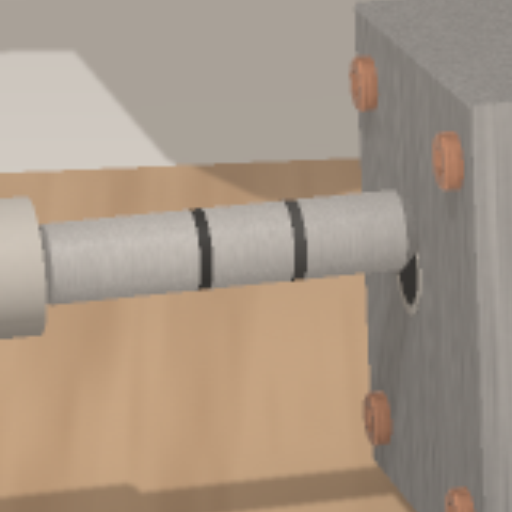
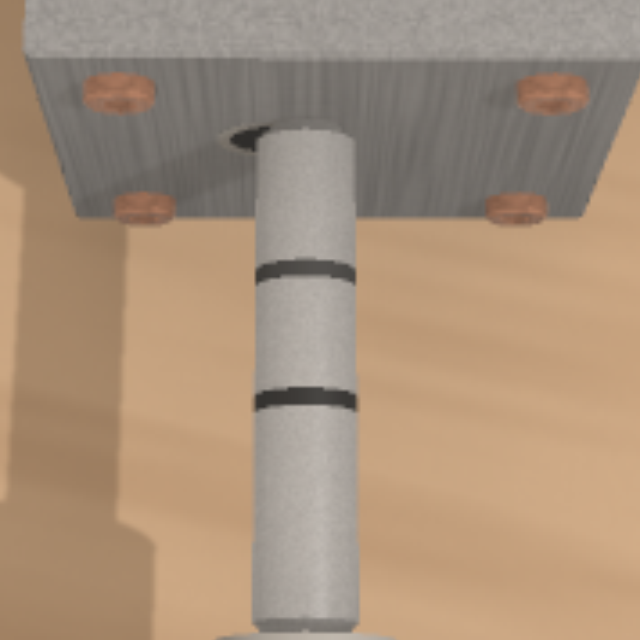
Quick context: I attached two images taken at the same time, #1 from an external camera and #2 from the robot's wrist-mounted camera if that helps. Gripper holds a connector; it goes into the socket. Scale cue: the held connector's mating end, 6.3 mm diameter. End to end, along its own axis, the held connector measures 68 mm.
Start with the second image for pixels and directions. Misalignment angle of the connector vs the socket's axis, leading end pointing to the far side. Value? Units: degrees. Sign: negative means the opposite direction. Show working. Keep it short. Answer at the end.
If it were straight, the connector would be seen about 74° from end-on
It's seen about 74° from end-on
Its rear end leans 74 - 74 = 0°
Final answer: 0
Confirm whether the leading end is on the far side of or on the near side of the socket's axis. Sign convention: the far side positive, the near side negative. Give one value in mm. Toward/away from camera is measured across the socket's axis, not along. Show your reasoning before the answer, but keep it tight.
The second image: leading end at [305, 128], socket at [280, 139]
The first image: leading end at [409, 228], socket at [407, 263]
Let g be the gap along the axis, d the offset away from the second image's camera, and s the offset to the right in the second image
s ≈ 1.6 mm
In the second image it looks -0.7 mm out along the axis: 0.96 g + 0.27 d = -0.7
In the first image it looks -2.7 mm across the axis (down is positive): 0.96 d + 0.28 s = -2.7
Solving: g = 0.2 mm, d = -3.3 mm
Final answer: -3.3
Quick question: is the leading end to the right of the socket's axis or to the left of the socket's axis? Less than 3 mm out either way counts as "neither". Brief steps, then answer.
Leading end at [305, 128], socket at [280, 139]
Gap along the axis ≈ 0.2 mm
Pushed straight in, it lands at [305, 125]
Its miss has a component of 25.0 px right
Scale that way ≈ 15.19 px/mm
Offset = 25.0 / 15.19 = 1.6 mm
Final answer: neither
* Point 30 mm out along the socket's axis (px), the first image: [34, 300]
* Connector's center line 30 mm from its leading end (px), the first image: [33, 265]
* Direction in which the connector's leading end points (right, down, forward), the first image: [0.96, -0.11, 0.26]
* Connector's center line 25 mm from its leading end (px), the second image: [305, 547]
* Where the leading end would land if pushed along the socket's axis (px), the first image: [410, 228]
